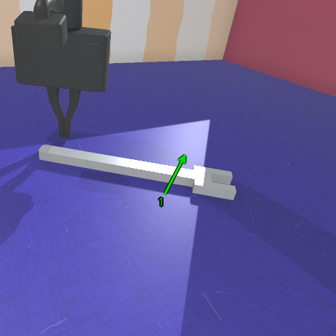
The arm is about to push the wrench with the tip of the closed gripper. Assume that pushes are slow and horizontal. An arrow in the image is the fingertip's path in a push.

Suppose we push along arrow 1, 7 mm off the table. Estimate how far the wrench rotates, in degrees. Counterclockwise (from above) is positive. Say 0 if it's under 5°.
27
